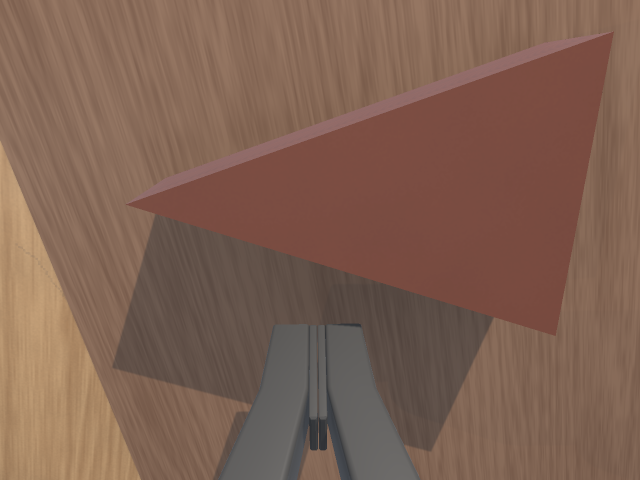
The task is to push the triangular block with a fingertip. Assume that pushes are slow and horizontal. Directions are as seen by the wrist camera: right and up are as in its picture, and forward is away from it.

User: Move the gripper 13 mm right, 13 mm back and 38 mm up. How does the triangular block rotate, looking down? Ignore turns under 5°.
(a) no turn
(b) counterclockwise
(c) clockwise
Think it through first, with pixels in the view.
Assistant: The push goes from [317, 341] to [368, 200].
In the view, it goes mostly up.
The center of mass is at [416, 187]. Projected to the push's height, it's at [419, 191].
The push's line passes left of the center of mass.
Pushing up, left of the center of mass, turns it clockwise.
Answer: c

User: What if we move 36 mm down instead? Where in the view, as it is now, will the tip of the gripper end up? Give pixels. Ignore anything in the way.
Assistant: [317, 469]

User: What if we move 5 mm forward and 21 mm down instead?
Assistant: [317, 409]

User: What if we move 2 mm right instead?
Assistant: [324, 341]
